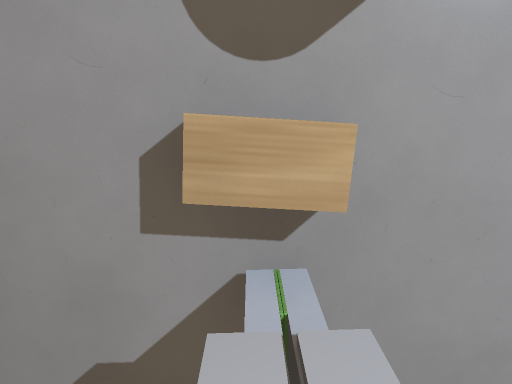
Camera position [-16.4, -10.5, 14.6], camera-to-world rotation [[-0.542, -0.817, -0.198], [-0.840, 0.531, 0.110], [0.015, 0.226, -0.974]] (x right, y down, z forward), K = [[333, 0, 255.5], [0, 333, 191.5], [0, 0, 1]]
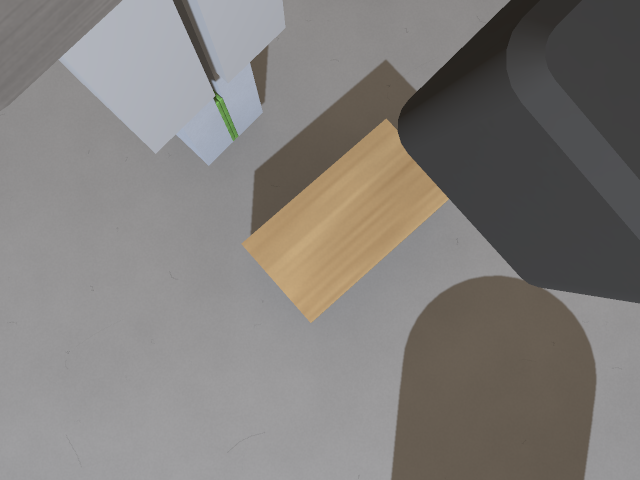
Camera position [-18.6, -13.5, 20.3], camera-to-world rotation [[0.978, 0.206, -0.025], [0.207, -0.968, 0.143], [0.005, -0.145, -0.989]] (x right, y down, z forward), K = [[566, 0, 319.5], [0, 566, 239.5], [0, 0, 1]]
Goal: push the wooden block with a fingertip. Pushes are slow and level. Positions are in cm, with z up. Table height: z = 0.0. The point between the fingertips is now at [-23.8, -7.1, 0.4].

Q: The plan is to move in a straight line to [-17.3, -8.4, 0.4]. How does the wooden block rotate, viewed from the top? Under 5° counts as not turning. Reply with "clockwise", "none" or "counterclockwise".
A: clockwise

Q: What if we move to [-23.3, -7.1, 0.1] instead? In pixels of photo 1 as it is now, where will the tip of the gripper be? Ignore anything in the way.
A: [270, 279]

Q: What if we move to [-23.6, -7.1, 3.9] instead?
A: [280, 335]

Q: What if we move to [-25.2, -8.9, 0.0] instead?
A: [322, 290]
